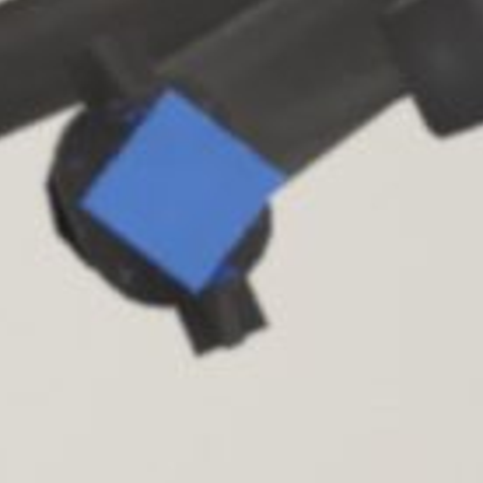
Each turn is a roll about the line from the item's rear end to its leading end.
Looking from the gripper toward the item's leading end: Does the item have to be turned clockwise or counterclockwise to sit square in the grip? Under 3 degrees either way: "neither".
counterclockwise
